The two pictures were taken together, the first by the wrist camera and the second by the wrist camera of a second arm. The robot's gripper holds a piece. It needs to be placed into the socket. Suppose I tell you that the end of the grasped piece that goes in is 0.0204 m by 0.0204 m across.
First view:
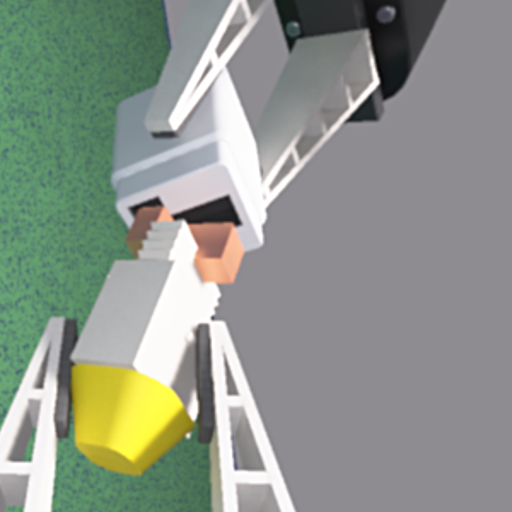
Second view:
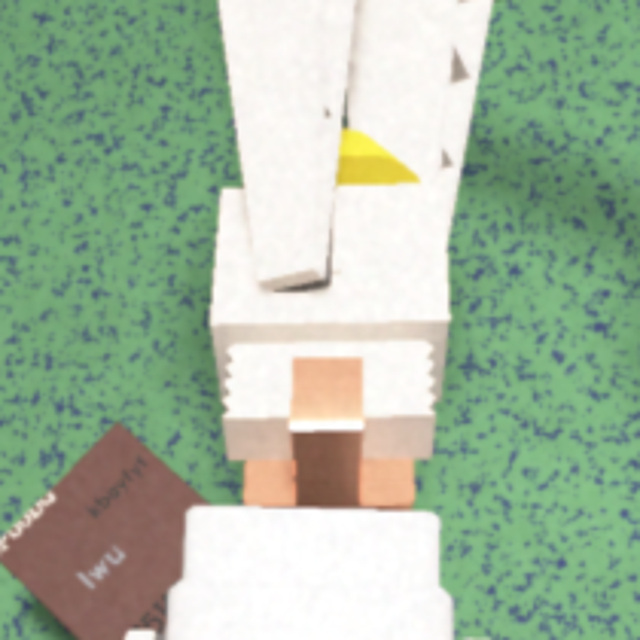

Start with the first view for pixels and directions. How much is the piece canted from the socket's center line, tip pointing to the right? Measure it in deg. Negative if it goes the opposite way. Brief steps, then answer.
Tip at (197, 236)
50 mm back along its center line: (119, 433)
If it were straight, that would be at (205, 429)
The difference has a component of 89.1 px to the left
At about 5.45 px/mm, that's 89.1 / 5.45 = 16.3 mm
Its tail end leans asin(16.3 / 50) = 19° that way, so its tip points to the right
=> 19
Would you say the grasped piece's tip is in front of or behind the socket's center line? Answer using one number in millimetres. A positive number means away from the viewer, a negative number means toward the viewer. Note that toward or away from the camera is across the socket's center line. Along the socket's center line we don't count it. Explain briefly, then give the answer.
The first view: tip at (197, 236), socket at (190, 225)
The second view: tip at (327, 485), socket at (311, 542)
Let g be the gap along the axis, d the offset away from the first view's camera, and s the offset to the right in the first view
s ≈ 1.4 mm
In the first view it looks 2.5 mm out along the axis: 0.66 g + 0.75 d - 0.01 s = 2.5
In the second view it looks 6.7 mm out along the axis: 0.96 g - 0.09 d + 0.25 s = 6.7
Solving: g = 6.4 mm, d = -2.3 mm
=> -2.3
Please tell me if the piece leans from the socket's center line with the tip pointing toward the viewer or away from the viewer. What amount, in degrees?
Toward, 7°
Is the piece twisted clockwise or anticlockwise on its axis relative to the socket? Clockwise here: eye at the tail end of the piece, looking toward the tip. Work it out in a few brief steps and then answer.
Across its tip, its midline runs from (159, 237) to (237, 235)
Matched to the socket, that would run from (159, 238) to (237, 233)
So it's rolled about 3° clockwise
=> Clockwise
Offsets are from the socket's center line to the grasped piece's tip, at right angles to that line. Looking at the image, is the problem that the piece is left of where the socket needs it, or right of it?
It's right of it.
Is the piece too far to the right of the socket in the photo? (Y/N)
Y
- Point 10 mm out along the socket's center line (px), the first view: (191, 255)
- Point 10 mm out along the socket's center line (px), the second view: (314, 460)
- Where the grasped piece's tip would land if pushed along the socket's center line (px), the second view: (326, 538)
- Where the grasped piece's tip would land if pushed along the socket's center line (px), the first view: (196, 217)
